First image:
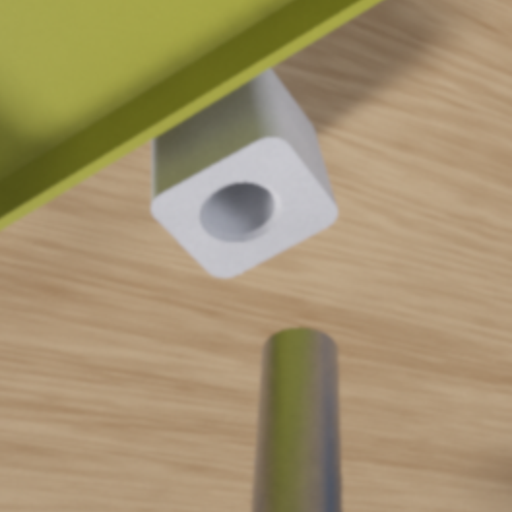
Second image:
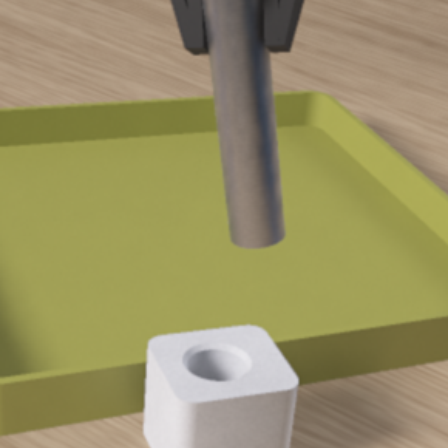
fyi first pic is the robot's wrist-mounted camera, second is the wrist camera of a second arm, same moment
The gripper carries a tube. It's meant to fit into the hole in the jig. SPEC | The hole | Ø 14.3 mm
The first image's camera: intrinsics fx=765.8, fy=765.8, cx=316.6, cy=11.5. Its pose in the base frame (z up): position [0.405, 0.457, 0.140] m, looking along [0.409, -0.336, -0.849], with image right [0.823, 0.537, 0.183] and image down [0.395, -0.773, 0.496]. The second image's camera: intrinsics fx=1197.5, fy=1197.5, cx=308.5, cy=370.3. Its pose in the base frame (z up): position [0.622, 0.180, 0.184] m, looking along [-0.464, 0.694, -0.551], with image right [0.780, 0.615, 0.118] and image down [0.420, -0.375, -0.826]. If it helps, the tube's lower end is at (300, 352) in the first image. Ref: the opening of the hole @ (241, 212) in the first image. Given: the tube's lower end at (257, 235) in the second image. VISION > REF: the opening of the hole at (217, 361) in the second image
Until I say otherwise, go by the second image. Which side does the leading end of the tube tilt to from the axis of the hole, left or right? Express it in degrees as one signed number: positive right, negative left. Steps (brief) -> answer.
Leading end at (257, 235)
50 mm back along its center line: (235, 12)
If it were straight, that would be at (281, 14)
The difference has a component of 45.8 px left
At about 4.99 px/mm, that's 45.8 / 4.99 = 9.2 mm
Its tail end leans asin(9.2 / 50) = 11° that way, so its leading end points right
Answer: 11

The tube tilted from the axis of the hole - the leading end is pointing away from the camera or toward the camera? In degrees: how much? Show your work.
If it were straight, the tube would be seen about 63° from end-on
It's seen about 64° from end-on
Its tail end leans 64 - 63 = 1° away from the camera, so its leading end points toward the camera
Answer: Toward, 1°
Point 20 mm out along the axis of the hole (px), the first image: (252, 293)
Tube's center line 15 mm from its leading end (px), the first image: (298, 443)
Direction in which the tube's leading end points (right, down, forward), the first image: [0.00, -0.51, 0.86]
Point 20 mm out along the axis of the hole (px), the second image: (223, 289)
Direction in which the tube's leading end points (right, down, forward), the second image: [0.07, 0.84, 0.54]
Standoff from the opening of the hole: 34.2 mm
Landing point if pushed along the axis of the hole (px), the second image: (244, 362)
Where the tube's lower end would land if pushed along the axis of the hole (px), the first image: (272, 203)

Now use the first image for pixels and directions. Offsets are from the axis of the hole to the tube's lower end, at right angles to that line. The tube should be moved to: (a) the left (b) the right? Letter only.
a

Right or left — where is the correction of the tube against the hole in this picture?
Left

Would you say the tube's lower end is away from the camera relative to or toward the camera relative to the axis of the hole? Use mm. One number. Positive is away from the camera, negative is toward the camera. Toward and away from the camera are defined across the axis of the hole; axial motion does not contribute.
-0.8

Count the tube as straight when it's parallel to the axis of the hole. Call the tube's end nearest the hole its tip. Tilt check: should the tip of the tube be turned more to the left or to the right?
left

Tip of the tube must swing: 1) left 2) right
1
